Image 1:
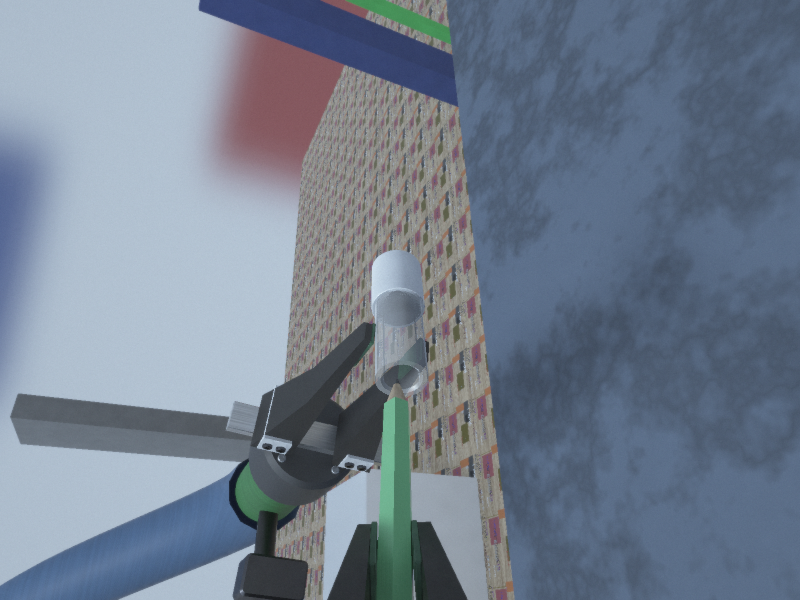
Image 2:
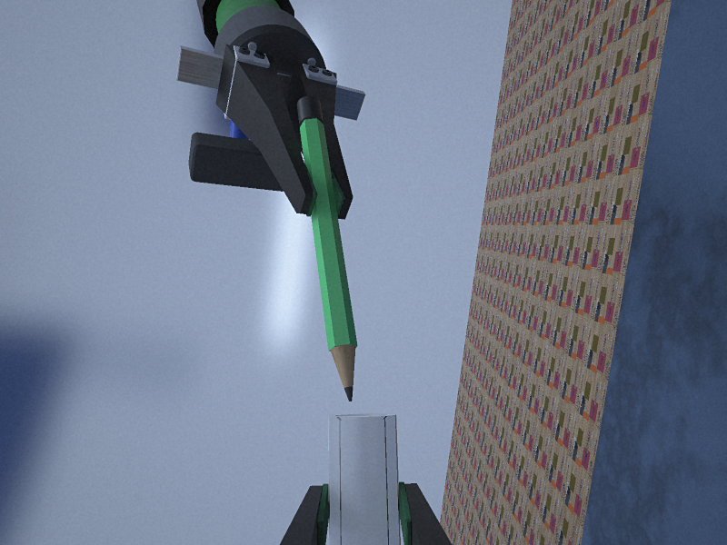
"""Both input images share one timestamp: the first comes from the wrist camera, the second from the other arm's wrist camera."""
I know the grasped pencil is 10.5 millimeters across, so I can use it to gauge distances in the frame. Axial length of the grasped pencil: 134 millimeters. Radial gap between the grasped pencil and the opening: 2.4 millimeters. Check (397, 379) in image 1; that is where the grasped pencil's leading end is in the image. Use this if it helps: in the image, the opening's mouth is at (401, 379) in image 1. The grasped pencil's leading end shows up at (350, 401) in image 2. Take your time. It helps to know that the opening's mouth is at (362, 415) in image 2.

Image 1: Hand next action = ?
Swing the grasped pencil's rear end 14 deg away from the camera, pivoting on its leading end. Move the grasped pencil 2 mm right and 5 mm away from the camera. Then slide it straight in.
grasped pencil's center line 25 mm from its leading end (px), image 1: (396, 418)
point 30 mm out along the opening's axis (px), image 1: (404, 438)
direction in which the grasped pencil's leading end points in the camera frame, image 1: [0.00, -0.44, 0.90]
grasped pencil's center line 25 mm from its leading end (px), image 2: (340, 331)
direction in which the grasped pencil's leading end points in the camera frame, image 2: [0.15, 0.90, -0.41]
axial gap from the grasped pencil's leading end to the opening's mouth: 4 mm
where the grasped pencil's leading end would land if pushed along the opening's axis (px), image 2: (350, 414)
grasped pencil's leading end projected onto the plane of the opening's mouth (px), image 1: (396, 371)
